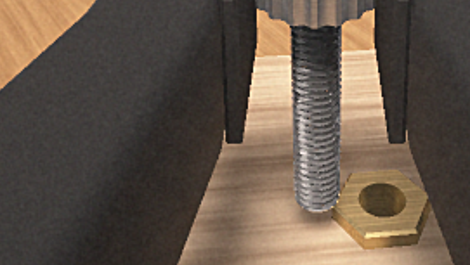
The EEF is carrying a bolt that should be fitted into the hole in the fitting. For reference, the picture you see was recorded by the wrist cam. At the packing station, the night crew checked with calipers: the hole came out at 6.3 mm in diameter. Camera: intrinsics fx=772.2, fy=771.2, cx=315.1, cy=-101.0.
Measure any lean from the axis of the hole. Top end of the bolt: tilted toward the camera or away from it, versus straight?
Toward

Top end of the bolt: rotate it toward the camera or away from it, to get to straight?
Away

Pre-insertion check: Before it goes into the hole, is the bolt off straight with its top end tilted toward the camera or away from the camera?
Its top end is tilted 5° toward the camera.

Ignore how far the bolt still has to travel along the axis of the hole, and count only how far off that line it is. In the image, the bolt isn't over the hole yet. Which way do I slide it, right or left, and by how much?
Right, 8.5 mm

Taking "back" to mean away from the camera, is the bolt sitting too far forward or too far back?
too far forward

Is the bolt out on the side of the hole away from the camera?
No
